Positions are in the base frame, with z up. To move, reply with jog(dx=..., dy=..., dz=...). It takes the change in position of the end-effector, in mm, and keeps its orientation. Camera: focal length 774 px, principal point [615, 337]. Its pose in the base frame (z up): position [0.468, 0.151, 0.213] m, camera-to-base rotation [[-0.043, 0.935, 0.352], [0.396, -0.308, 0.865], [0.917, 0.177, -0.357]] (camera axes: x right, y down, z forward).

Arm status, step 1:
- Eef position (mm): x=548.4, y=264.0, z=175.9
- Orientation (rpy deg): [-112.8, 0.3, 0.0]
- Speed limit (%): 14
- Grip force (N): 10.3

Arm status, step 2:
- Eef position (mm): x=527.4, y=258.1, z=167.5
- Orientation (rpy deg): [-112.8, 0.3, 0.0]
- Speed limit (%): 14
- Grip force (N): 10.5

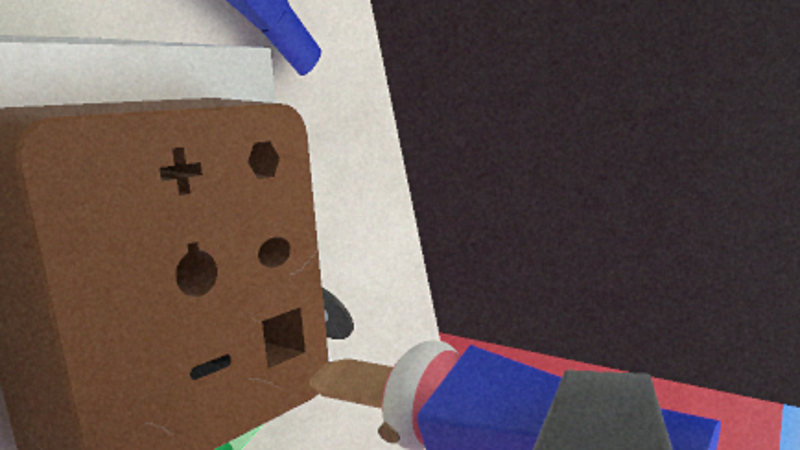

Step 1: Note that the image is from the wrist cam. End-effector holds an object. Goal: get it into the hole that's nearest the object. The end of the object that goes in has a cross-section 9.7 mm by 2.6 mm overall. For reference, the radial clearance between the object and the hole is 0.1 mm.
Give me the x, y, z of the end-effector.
x=527.4, y=258.1, z=167.5

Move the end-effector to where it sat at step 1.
jog(dx=21.0, dy=5.9, dz=8.4)

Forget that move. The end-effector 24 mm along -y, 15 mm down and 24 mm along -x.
jog(dx=-24.0, dy=-24.0, dz=-15.0)

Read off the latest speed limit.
14%

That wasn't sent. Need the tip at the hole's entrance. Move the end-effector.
jog(dx=4.8, dy=0.4, dz=-29.3)
